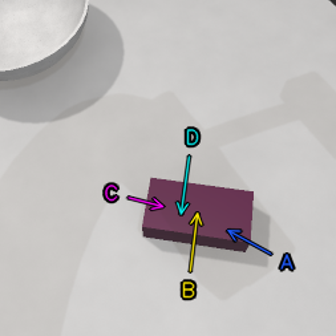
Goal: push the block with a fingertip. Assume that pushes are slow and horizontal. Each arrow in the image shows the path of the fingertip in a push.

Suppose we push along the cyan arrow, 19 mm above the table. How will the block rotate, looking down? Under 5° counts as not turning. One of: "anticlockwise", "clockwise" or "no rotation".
anticlockwise
